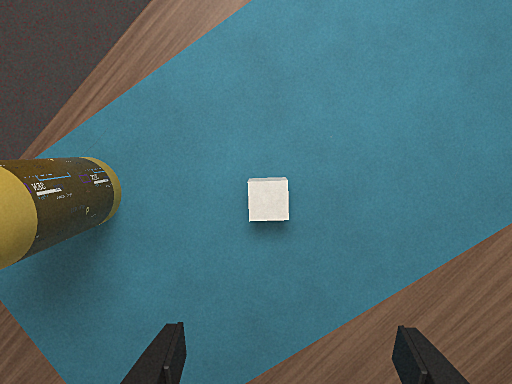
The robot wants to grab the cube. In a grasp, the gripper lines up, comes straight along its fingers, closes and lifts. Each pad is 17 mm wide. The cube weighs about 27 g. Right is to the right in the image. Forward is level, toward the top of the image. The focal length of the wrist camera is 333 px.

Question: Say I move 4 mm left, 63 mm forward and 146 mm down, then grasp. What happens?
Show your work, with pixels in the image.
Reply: Open fingertips: (220, 160) and (320, 160)
Their height above the table: 24 mm
Way in: clear.
Between the pads: nothing. They close 5 mm to the side of it.
Answer: The fingers miss it, and close on air.
